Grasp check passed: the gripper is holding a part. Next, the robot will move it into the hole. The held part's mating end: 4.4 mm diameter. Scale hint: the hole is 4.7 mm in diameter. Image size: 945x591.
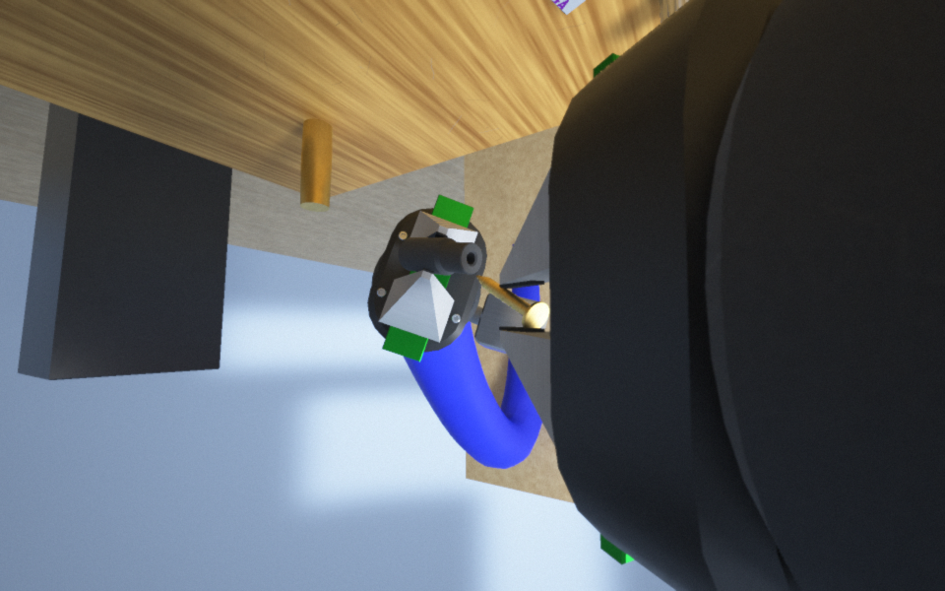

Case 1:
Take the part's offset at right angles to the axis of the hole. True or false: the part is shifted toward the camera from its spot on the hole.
True
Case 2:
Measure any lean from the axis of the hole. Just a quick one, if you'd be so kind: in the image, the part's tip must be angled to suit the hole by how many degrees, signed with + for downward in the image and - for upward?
+18°
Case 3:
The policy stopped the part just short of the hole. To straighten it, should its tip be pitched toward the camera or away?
Its tip should be pitched toward the camera.
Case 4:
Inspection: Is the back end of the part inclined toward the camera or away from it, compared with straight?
The back end is inclined 8° toward the camera.
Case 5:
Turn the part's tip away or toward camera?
toward
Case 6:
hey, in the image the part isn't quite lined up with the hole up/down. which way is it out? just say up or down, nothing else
down
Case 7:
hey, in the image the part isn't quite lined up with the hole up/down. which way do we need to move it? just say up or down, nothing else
up
